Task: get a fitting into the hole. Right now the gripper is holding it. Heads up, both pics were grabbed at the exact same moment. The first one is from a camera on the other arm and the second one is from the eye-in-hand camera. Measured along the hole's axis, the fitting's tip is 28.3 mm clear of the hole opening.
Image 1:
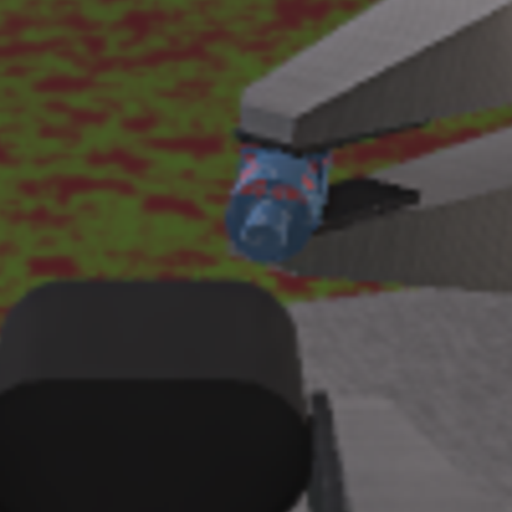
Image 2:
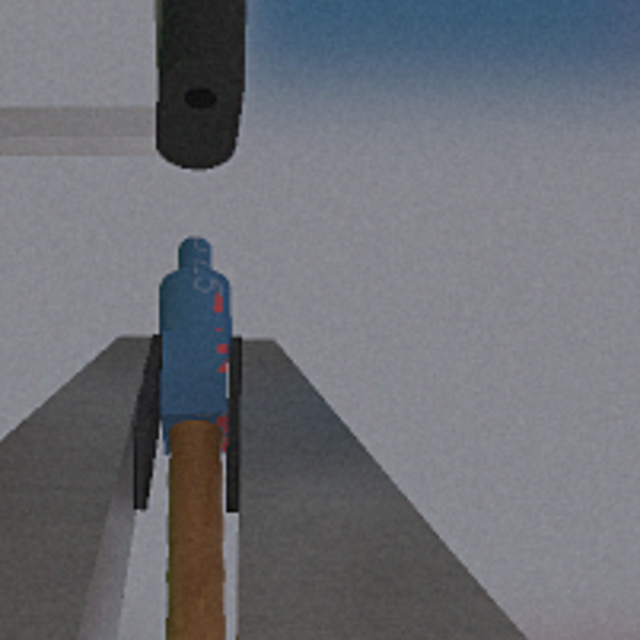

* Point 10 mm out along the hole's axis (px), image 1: (205, 307)
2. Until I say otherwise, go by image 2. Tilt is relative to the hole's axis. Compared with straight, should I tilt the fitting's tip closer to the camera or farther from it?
Closer to the camera.
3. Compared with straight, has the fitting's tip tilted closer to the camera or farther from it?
Farther from the camera.
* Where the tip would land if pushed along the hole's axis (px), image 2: (202, 72)
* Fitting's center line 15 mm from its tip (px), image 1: (277, 195)
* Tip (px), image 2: (195, 247)
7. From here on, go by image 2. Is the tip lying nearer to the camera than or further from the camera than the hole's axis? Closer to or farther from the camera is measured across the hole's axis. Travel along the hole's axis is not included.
Nearer
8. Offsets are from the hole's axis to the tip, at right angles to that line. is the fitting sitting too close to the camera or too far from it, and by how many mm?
too close to the camera, 5 mm
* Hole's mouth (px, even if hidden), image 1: (205, 348)
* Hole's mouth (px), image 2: (200, 98)
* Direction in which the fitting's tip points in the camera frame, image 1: [-0.14, 0.44, -0.89]
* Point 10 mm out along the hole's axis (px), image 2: (197, 155)
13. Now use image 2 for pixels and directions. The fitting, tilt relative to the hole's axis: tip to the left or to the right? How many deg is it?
2 deg left
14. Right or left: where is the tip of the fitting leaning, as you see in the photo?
left
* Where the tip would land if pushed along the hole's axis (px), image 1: (271, 348)
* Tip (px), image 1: (261, 243)
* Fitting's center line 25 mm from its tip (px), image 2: (195, 416)
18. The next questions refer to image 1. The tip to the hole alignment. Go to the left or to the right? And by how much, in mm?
5 mm left
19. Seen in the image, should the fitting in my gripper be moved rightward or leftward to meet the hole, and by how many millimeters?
Leftward, 5 mm
